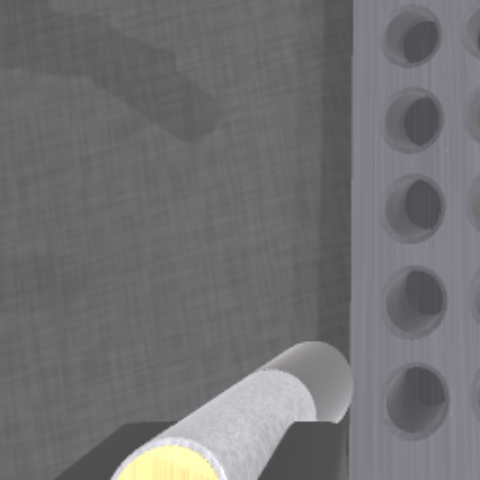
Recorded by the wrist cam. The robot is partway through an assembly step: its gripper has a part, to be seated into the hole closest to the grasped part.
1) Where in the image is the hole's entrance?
(413, 302)
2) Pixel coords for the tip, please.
(310, 388)
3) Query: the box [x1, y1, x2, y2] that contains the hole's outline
[384, 271, 441, 333]
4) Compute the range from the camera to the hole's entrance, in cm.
25.4 cm
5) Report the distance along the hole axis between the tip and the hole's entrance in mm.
Hard to tell when looking along the axis: roughly 81 to 108 mm. A look from the side would settle it.
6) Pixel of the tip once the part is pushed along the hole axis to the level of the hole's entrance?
(416, 298)
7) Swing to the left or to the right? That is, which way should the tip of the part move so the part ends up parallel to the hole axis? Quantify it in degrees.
0°
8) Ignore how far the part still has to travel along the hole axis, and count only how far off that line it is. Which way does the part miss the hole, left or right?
right
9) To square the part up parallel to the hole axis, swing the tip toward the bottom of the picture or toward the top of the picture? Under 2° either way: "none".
none
